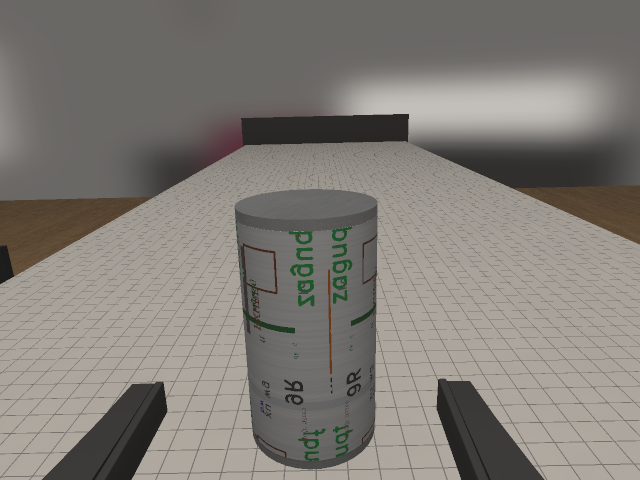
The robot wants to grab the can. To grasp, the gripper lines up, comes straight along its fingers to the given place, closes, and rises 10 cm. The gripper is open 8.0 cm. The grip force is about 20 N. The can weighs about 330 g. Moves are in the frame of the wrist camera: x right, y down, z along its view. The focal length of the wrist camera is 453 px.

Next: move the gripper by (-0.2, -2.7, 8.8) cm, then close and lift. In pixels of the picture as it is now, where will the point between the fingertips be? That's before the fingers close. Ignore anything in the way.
(303, 278)

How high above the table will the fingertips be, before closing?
8.4 cm

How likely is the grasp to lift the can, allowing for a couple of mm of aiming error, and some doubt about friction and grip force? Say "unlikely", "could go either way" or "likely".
likely
